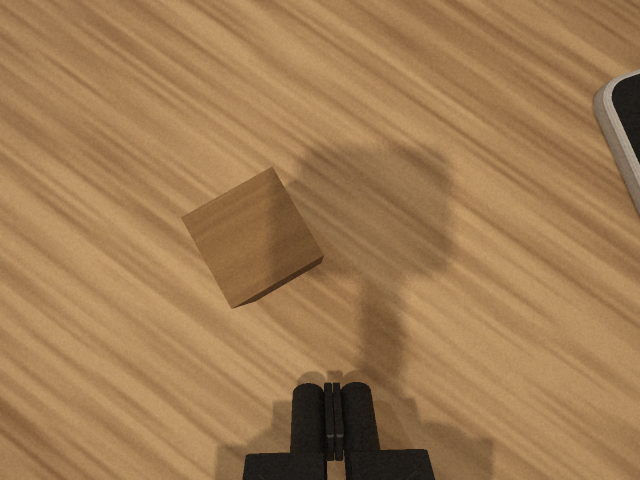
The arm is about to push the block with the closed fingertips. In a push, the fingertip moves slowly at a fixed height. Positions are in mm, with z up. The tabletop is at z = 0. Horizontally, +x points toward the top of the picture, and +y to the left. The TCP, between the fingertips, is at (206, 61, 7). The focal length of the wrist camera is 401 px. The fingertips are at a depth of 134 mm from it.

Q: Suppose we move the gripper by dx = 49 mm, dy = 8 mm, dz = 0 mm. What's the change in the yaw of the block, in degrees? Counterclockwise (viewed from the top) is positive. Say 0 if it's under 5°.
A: 19

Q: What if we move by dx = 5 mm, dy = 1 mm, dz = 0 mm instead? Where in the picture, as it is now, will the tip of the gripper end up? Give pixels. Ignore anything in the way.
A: (328, 378)

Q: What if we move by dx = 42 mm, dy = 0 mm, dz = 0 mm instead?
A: (331, 269)
